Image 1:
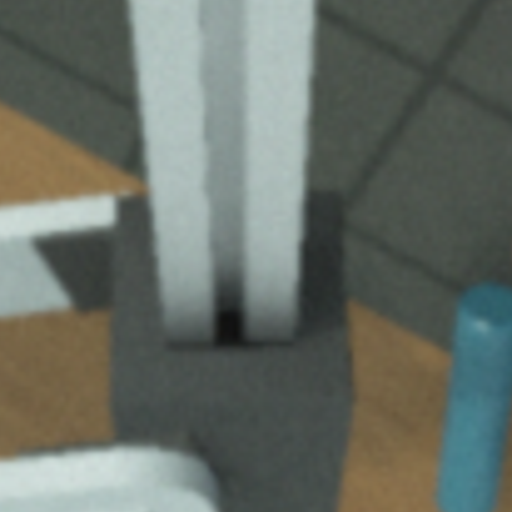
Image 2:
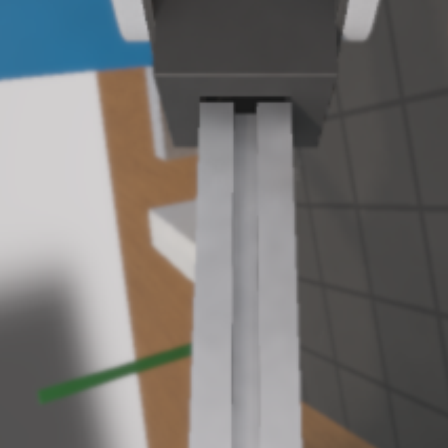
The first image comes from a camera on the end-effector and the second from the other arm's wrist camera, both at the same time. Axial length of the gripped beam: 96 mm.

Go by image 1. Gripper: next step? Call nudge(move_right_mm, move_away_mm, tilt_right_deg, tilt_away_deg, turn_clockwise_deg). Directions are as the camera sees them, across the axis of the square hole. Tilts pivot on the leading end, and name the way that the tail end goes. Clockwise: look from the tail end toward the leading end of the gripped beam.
nudge(0.0, 0.0, 0, 0, 0)
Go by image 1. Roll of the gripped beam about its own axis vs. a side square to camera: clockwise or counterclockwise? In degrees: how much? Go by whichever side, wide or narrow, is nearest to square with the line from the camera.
0.0°
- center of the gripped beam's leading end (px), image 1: [229, 286]
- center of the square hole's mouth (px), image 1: [229, 291]
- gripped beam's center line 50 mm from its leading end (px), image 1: [223, 23]
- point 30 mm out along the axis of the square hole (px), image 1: [226, 153]
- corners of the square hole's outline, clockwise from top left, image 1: [166, 238], [288, 235], [294, 346], [166, 350]
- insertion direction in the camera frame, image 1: [0.00, 0.55, 0.83]
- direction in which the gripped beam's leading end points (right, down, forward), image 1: [0.00, 0.55, 0.83]
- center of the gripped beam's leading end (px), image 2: [245, 122]
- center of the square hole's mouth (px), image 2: [245, 116]
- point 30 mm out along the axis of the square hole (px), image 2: [245, 285]
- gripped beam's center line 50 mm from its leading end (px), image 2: [245, 429]
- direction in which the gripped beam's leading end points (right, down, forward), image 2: [0.00, -0.93, 0.36]
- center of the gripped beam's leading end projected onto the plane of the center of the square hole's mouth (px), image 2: [245, 116]
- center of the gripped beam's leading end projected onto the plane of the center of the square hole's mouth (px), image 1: [229, 291]
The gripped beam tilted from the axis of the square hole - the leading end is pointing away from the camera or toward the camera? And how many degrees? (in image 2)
0.0°
